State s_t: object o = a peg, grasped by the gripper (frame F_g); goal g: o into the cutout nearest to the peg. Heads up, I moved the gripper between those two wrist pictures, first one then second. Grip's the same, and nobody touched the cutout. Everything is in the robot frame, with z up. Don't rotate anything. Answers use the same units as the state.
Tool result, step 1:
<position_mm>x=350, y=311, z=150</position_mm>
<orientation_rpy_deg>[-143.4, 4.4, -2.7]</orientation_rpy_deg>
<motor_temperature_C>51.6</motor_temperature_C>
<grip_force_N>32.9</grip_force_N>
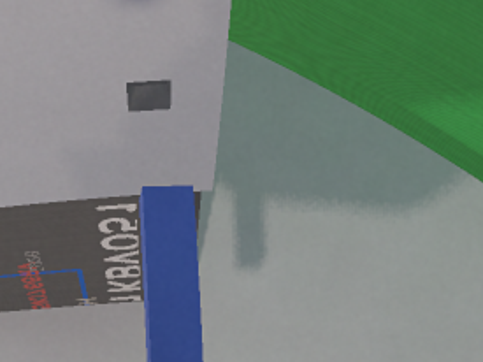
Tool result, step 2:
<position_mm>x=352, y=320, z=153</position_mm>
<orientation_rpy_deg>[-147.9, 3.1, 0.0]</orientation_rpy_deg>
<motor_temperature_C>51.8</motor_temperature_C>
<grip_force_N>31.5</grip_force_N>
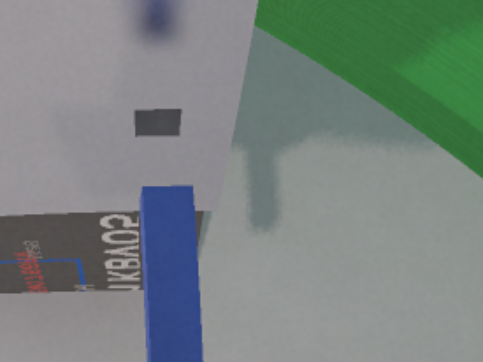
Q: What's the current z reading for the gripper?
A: 153 mm

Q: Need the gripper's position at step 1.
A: x=350, y=311, z=150

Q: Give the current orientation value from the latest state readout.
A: [-147.9, 3.1, 0.0]
